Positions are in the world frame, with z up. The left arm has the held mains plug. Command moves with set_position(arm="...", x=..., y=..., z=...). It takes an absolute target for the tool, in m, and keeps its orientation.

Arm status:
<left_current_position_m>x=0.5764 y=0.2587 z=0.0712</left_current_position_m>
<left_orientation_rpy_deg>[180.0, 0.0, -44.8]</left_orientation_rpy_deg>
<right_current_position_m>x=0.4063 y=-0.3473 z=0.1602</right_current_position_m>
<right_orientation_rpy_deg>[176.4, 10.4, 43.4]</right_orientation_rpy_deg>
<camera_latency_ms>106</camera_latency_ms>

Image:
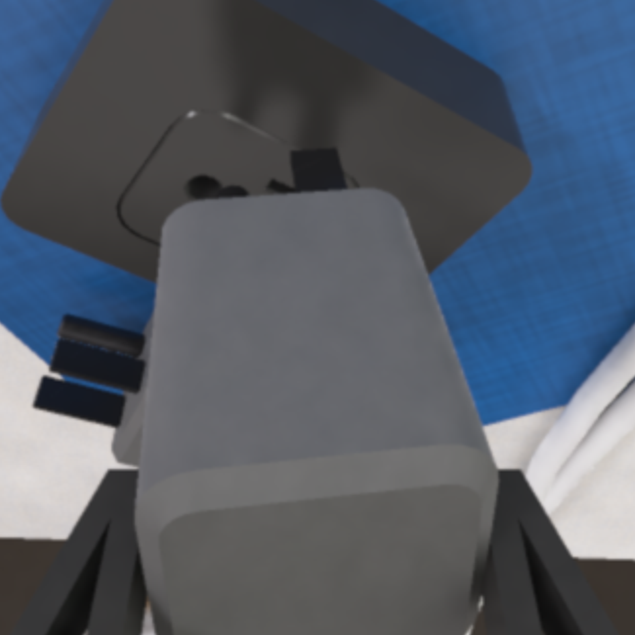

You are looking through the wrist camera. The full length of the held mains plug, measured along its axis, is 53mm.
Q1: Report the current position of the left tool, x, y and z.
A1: x=0.5764 y=0.2587 z=0.0712
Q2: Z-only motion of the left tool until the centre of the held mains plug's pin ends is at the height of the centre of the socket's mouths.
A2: set_position(arm="left", x=0.5764, y=0.2587, z=0.0633)
